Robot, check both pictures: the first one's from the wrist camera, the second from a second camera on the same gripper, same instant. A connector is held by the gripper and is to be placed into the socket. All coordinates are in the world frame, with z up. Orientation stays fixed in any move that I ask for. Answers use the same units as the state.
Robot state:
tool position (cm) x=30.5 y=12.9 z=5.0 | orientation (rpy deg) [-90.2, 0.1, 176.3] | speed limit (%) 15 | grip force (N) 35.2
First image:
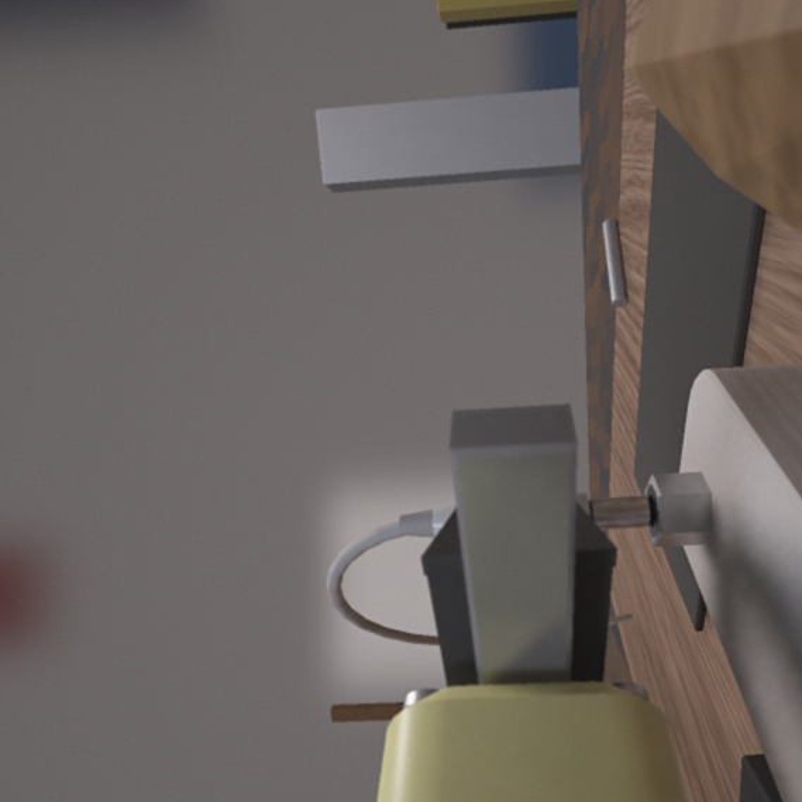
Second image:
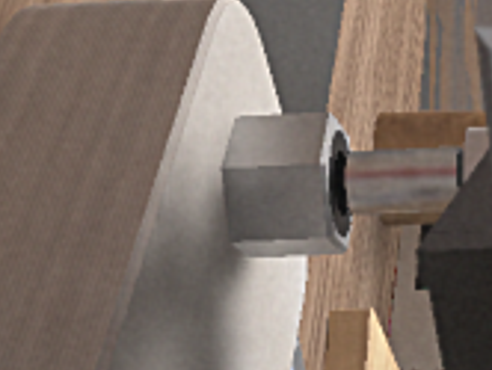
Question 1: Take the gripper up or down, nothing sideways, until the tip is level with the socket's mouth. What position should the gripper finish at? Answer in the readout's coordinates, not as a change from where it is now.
x=30.5 y=12.9 z=5.0

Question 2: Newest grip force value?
35.2 N
